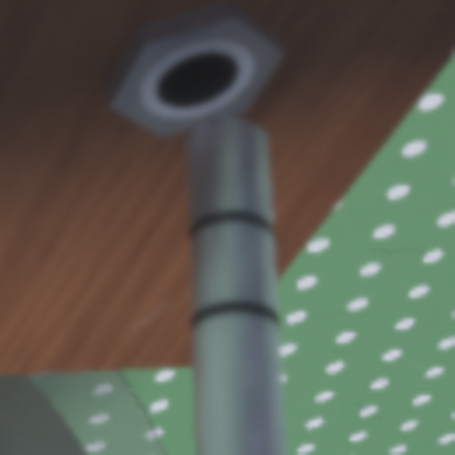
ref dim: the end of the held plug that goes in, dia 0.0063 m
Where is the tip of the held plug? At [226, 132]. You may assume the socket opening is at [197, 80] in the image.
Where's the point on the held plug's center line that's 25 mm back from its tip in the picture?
[239, 428]
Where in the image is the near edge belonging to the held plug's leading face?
[220, 116]
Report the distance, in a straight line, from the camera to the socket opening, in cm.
12.9 cm
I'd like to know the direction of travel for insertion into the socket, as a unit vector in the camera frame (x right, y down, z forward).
[-0.26, -0.81, 0.52]
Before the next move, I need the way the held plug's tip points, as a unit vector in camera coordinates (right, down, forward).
[0.00, -0.87, 0.49]
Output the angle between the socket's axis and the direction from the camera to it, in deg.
55 degrees
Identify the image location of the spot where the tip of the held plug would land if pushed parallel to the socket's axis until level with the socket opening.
[210, 91]
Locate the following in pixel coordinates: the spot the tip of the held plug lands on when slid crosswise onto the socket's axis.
[213, 121]
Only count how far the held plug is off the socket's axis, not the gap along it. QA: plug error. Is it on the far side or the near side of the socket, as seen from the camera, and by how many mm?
Far side, 2.1 mm
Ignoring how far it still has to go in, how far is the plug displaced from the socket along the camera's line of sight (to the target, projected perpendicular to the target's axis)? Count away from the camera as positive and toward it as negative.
+2.1 mm
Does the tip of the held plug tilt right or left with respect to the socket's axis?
Right
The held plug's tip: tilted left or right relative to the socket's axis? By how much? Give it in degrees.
Right, 15 degrees
